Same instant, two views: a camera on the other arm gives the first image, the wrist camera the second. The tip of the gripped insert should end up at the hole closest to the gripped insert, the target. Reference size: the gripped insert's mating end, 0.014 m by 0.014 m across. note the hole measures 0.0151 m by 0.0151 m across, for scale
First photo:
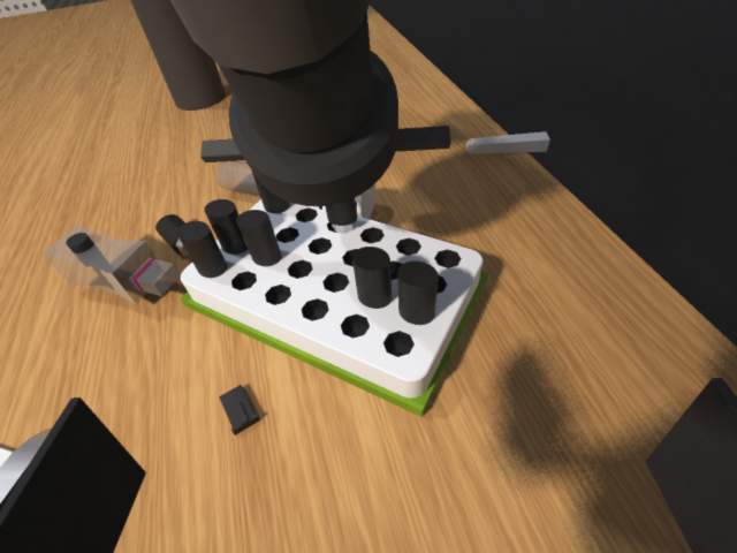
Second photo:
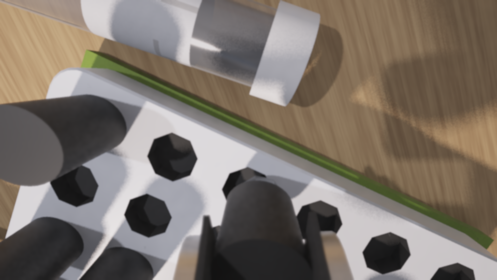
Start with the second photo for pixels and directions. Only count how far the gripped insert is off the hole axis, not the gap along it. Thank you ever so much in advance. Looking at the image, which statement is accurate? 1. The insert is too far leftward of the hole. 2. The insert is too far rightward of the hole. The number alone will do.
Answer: 2

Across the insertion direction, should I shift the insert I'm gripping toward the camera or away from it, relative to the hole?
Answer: I should shift it toward the camera.
